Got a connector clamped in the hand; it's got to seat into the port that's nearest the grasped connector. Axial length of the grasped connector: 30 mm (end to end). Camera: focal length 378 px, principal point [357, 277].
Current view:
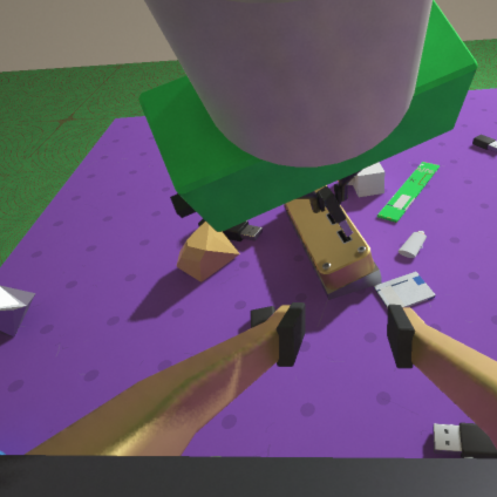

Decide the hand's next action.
Swing the connector's rear end 10.4° right and 6.8° towards the camera, pivoting on its tip. Move the connector 2.7 mm left and 6.9 mm away from the camera. Then guide it straight in.
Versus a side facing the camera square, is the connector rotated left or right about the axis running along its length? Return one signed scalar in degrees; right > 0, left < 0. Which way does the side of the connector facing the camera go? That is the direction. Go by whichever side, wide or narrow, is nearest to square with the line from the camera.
2.7
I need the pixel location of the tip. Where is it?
[347, 231]
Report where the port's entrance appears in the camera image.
[344, 235]
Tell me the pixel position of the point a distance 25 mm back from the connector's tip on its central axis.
[328, 199]
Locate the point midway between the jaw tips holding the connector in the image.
[330, 204]
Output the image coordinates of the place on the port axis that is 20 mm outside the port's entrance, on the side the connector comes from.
[336, 212]
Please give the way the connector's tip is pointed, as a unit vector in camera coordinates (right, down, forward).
[0.41, 0.65, 0.64]
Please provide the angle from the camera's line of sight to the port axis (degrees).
48.9°
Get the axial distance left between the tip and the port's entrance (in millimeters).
9.1 mm
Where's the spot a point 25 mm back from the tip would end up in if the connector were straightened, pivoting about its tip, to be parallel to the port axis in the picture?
[336, 199]
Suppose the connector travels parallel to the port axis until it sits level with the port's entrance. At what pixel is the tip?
[350, 241]
